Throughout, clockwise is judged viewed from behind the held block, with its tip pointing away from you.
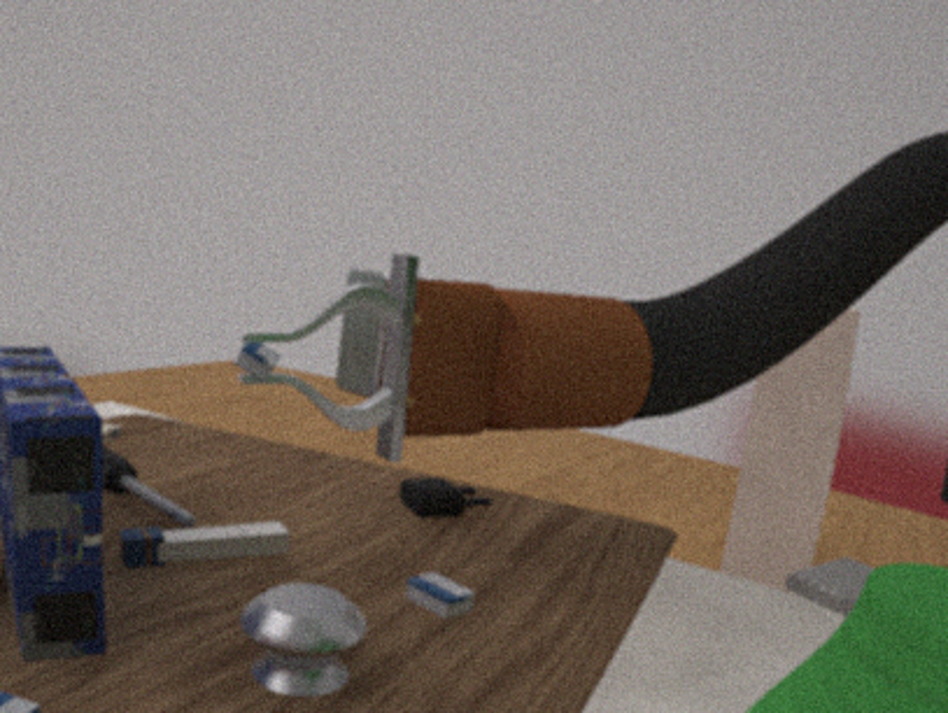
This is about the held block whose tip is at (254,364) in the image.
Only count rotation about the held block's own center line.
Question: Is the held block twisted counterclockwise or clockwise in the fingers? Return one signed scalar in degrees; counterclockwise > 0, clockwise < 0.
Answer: 28
